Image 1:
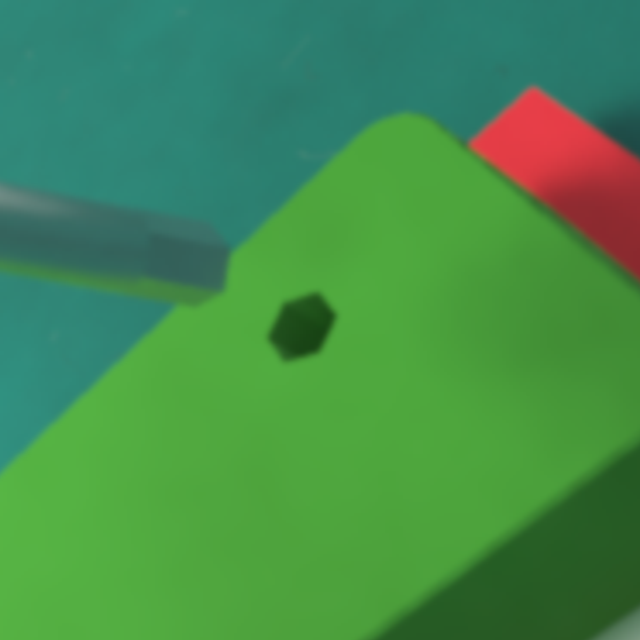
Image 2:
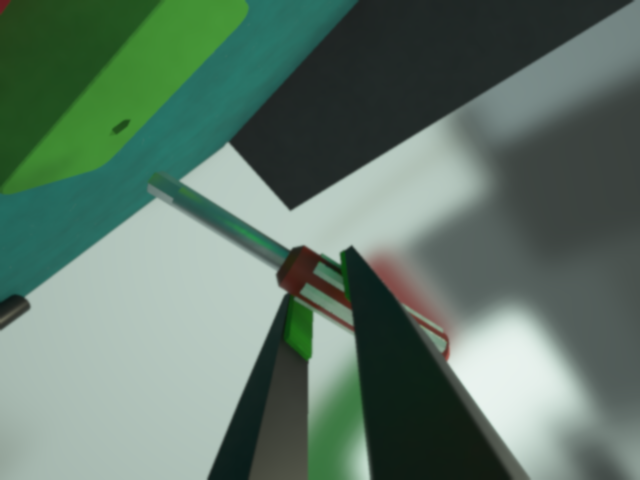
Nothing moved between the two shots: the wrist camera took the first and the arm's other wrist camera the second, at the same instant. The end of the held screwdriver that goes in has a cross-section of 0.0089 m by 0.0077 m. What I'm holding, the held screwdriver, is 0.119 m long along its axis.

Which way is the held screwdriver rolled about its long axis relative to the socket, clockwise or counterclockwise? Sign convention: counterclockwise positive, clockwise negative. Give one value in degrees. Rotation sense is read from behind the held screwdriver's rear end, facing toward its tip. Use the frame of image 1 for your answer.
0

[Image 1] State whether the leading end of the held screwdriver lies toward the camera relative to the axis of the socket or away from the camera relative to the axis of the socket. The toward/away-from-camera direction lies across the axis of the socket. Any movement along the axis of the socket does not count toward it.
Toward

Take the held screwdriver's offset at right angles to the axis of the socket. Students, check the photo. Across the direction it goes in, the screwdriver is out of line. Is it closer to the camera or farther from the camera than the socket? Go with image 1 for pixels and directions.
Closer

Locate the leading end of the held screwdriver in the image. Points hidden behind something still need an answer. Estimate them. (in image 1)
(207,265)

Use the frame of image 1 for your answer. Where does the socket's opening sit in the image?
(301,326)

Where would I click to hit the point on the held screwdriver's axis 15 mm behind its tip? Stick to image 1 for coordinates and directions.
(79,241)

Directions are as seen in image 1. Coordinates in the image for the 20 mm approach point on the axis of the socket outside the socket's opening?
(173,242)

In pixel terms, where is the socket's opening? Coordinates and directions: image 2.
(120,127)

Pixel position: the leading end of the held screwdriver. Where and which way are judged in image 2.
(154,180)

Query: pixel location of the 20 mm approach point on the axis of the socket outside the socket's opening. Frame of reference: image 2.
(165,172)

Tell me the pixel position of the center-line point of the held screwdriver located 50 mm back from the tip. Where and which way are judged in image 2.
(279,258)

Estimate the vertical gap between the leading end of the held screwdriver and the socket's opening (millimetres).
20.2 mm

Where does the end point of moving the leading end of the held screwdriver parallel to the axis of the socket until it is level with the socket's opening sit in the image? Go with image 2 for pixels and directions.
(105,132)

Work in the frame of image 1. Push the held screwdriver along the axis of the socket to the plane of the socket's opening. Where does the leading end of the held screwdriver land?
(341,354)
